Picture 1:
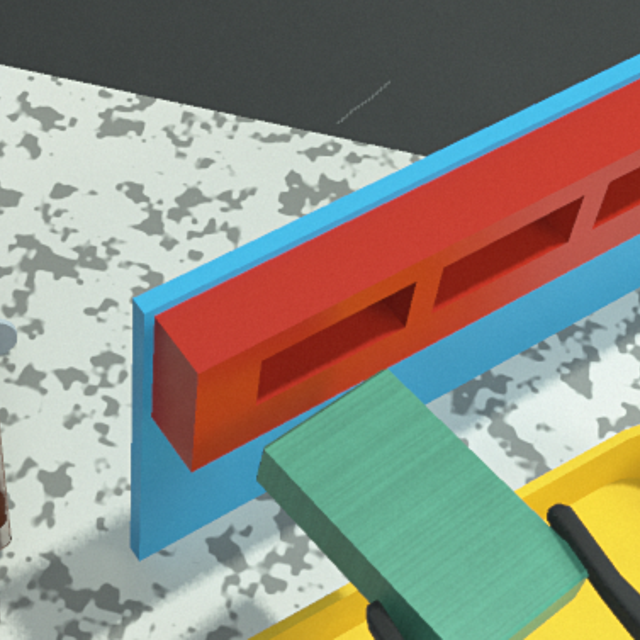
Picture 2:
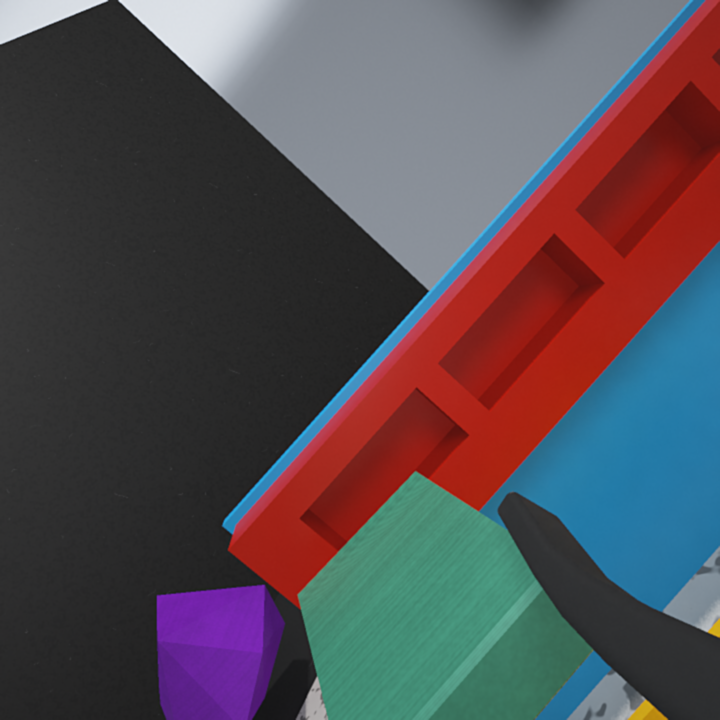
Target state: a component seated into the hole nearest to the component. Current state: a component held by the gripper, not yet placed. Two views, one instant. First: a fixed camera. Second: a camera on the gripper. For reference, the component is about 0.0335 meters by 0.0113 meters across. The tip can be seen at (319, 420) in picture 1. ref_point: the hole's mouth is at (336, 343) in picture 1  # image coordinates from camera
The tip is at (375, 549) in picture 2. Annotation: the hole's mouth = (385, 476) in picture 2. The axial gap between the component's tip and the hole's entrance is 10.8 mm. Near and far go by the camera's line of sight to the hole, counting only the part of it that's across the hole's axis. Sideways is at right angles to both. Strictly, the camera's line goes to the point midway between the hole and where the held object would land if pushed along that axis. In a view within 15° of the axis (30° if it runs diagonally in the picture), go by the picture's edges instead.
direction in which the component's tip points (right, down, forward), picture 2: [-0.20, 0.00, 0.98]
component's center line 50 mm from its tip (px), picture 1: (500, 606)

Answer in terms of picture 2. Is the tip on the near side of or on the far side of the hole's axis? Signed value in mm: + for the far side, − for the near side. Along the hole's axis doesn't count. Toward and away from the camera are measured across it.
10

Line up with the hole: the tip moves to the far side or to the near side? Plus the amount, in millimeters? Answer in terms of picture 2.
near side, 10 mm
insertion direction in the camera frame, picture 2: [-0.10, -0.07, 0.99]

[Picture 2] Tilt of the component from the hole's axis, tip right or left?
left

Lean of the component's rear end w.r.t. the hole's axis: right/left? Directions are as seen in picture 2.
right
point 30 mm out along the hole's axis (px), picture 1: (427, 452)
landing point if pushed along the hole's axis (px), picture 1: (289, 382)
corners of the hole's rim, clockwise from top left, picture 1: (261, 361), (416, 281), (405, 327), (255, 406)

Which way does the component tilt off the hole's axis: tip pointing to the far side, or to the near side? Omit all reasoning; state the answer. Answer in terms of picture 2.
far side

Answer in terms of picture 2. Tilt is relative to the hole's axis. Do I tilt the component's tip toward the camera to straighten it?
Yes.

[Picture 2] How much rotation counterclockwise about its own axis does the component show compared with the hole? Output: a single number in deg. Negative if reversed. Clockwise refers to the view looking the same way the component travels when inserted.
-4

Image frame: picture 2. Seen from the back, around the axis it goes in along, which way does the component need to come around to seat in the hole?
Counterclockwise
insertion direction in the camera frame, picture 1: [-0.52, -0.66, 0.54]

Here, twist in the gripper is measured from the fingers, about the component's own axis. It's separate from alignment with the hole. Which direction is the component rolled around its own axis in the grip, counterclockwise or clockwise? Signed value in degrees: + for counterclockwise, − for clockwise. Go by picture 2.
-16
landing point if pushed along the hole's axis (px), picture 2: (369, 530)
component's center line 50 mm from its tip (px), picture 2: (468, 679)
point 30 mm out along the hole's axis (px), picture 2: (409, 523)
